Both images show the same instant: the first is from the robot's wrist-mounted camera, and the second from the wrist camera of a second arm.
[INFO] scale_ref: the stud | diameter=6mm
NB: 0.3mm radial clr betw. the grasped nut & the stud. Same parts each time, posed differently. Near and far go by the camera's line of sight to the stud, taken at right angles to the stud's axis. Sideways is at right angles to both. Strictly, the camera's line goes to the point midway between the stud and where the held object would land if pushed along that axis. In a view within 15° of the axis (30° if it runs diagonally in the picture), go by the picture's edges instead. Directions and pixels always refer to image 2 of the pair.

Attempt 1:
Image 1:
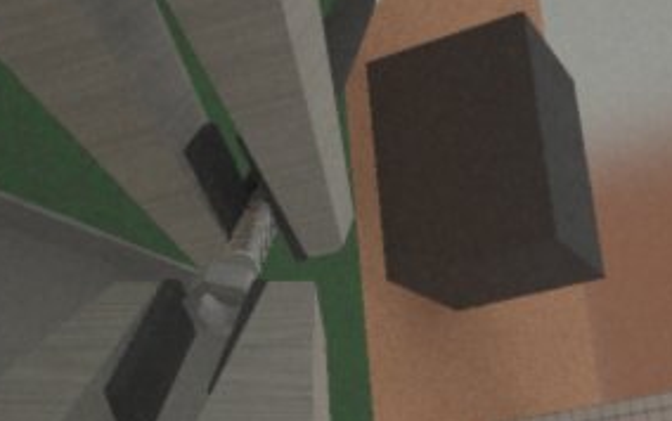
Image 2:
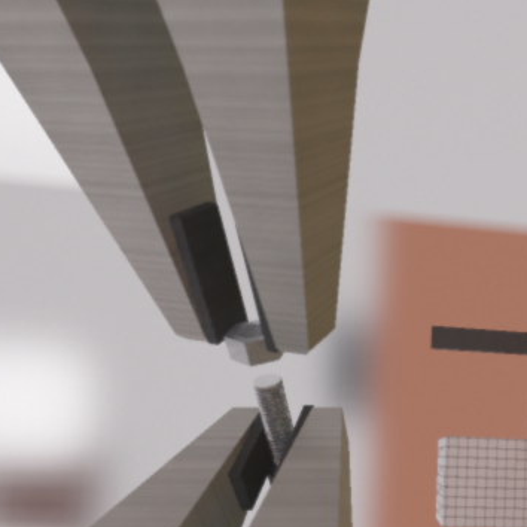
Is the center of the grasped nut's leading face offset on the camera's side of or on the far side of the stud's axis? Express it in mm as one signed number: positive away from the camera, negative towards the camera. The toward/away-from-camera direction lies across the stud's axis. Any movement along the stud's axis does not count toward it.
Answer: 0
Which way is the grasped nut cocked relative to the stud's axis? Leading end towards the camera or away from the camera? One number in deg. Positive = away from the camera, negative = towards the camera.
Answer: 0.0
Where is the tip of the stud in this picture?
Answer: x=266, y=380
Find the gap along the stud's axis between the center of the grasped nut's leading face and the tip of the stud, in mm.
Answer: 6

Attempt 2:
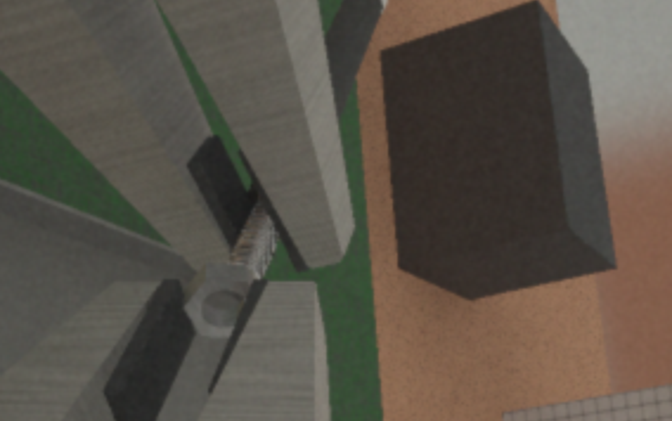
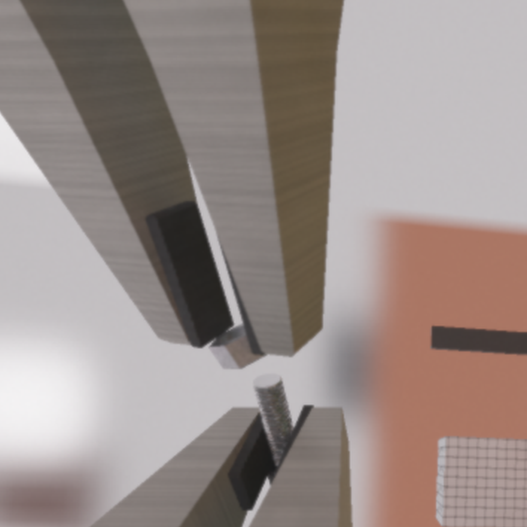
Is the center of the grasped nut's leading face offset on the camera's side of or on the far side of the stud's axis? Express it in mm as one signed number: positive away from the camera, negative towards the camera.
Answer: -2
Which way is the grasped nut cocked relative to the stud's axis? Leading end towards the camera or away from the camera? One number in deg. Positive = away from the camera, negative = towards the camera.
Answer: -8.9
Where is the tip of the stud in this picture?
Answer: x=266, y=380
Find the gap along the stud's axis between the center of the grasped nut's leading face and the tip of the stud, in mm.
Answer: 7

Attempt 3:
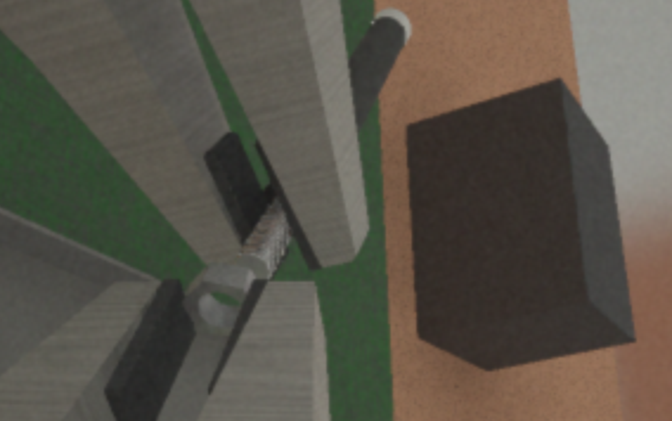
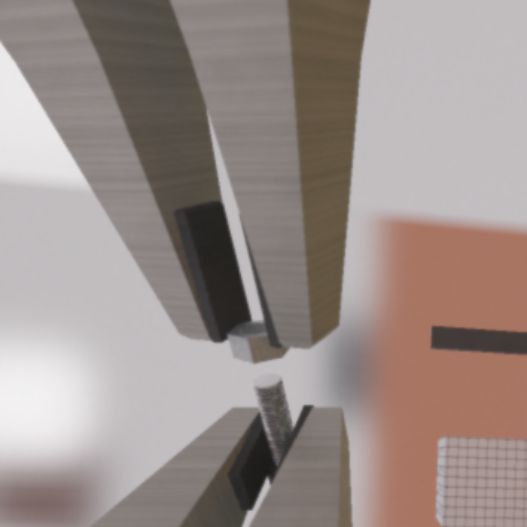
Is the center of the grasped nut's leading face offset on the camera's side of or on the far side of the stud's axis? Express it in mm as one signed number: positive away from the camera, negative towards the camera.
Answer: -1
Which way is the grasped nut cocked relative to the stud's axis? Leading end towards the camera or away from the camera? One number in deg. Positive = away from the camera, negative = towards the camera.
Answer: -4.8
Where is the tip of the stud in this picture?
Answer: x=266, y=380
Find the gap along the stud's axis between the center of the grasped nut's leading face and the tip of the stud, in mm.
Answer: 7

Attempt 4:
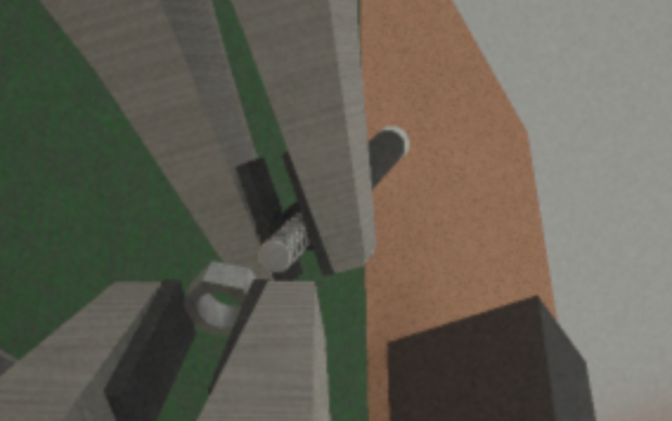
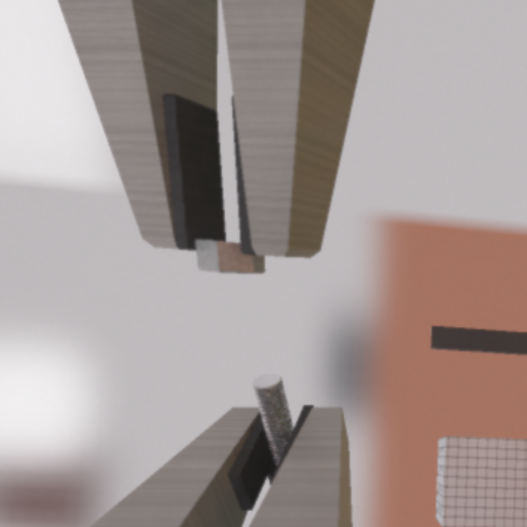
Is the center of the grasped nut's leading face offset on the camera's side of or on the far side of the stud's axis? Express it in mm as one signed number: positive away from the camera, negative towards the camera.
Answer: -1
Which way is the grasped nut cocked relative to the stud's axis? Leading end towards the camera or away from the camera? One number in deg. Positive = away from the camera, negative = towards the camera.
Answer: -15.2
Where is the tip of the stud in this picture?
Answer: x=266, y=380
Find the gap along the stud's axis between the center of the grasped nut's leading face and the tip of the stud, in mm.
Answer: 23
